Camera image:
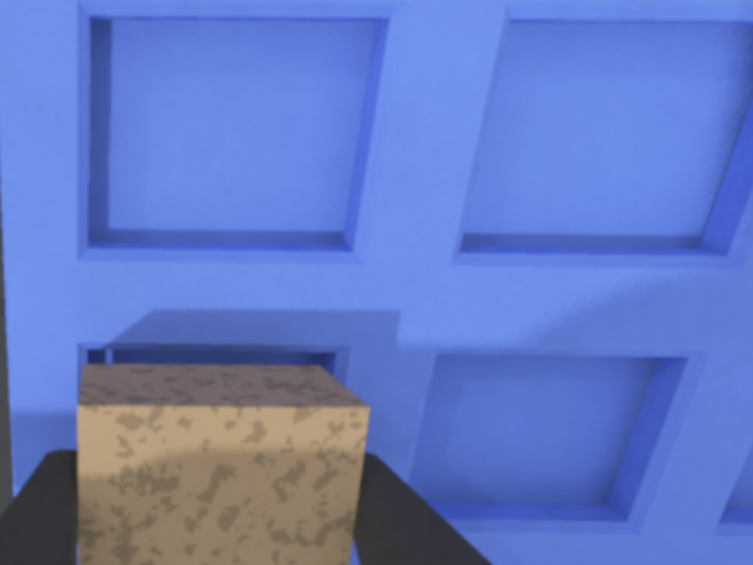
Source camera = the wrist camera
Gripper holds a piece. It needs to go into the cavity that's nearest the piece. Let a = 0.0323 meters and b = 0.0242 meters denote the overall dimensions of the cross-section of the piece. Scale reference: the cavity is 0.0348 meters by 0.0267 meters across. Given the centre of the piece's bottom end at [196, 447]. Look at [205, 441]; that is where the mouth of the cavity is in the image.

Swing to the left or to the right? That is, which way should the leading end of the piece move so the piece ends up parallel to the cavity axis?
right
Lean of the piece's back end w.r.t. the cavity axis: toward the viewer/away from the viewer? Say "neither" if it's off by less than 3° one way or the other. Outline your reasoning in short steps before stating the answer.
If it were straight, the piece would be seen about 27° from end-on
It's seen about 21° from end-on
Its back end leans 27 - 21 = 6° toward the viewer, so its leading end points away from the viewer
Final answer: toward
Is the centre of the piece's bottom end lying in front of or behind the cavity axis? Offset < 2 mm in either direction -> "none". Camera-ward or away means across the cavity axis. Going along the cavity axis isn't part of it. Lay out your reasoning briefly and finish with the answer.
Leading end at [196, 447], cavity at [205, 441]
Gap along the axis ≈ 2.6 mm
Pushed straight in, it lands at [194, 439]
Its miss has a component of 4.2 px toward the viewer
Scale that way ≈ 6.15 px/mm
Offset = 4.2 / 6.15 = 0.7 mm
Final answer: none
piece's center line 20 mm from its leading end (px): [216, 504]
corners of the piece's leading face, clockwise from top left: [82, 363], [319, 365], [302, 525], [83, 523]
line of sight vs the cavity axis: 26°
